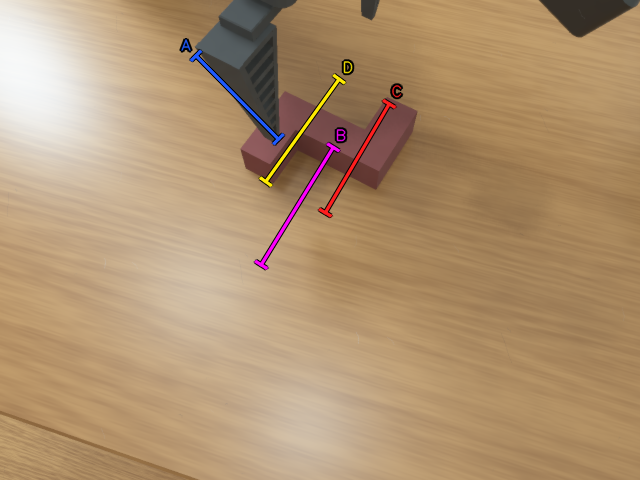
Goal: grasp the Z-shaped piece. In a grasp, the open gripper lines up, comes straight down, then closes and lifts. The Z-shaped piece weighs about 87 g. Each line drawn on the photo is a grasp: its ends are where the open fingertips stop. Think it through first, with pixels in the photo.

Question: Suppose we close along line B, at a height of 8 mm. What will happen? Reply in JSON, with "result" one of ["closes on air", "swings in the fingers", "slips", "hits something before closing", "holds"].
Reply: Open fingertips: [261, 264] and [333, 147]
Way in: a finger hits the Z-shaped piece at [338, 134].
Answer: {"result": "hits something before closing"}
